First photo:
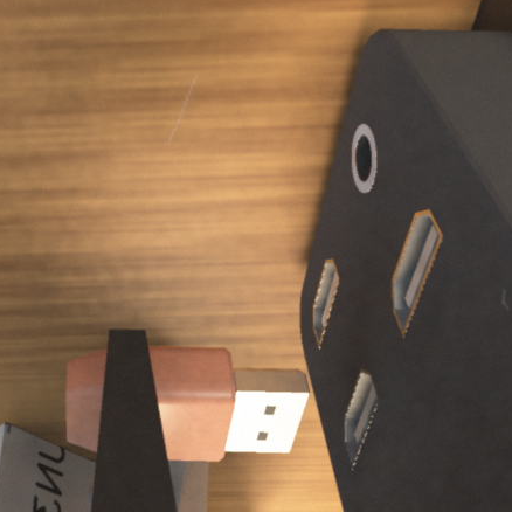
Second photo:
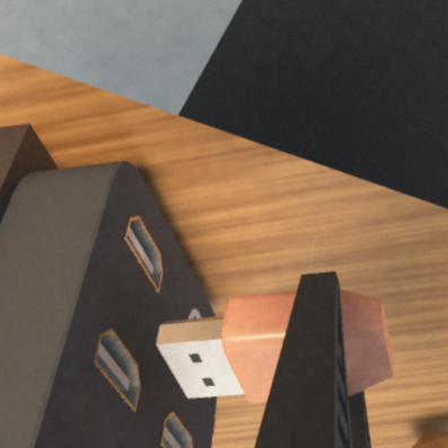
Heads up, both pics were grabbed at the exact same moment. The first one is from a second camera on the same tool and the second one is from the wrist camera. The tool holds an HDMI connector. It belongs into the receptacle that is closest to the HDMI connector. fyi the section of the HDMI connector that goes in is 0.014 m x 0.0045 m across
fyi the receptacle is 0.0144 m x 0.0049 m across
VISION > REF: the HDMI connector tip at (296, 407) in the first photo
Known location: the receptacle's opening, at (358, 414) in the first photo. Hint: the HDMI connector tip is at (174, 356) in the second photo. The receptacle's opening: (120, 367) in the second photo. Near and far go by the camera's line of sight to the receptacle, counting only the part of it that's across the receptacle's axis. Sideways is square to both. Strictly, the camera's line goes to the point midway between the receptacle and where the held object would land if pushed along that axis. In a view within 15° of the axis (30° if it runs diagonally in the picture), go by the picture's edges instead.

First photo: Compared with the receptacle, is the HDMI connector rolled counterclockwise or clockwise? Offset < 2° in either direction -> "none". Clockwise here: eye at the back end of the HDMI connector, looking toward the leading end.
Clockwise
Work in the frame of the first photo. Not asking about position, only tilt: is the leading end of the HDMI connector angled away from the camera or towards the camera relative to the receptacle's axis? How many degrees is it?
0°
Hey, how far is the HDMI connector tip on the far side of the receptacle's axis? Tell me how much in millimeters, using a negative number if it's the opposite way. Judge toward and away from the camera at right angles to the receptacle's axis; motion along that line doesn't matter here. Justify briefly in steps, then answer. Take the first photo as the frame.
The first photo: leading end at (296, 407), receptacle at (358, 414)
The second photo: leading end at (174, 356), receptacle at (120, 367)
Let g be the gap along the axis, d the offset away from the first photo's camera, and s the offset downward in the first photo
s ≈ -0.6 mm
In the first photo it looks 7.4 mm out along the axis: 0.95 g + 0.31 d = 7.4
In the second photo it looks -0.8 mm across the axis (down is positive): -0.86 d + 0.52 s = -0.8
Solving: g = 7.6 mm, d = 0.6 mm
So: +0.6
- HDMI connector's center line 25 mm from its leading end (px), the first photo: (99, 402)
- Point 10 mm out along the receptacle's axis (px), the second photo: (190, 361)
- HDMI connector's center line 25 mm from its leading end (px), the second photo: (356, 341)
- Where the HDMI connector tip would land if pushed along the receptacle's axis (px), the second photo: (121, 361)
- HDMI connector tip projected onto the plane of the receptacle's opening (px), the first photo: (356, 408)
